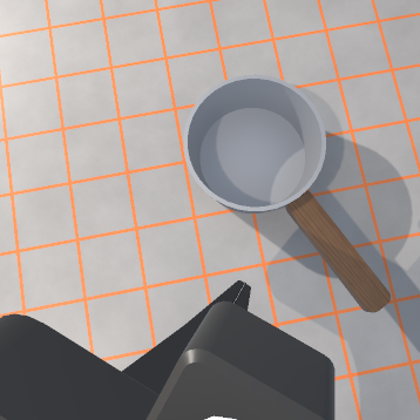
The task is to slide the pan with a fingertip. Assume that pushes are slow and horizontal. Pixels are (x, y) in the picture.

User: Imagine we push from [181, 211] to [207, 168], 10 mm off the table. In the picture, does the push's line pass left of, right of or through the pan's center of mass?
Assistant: Left of it

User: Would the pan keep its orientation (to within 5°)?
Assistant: No.
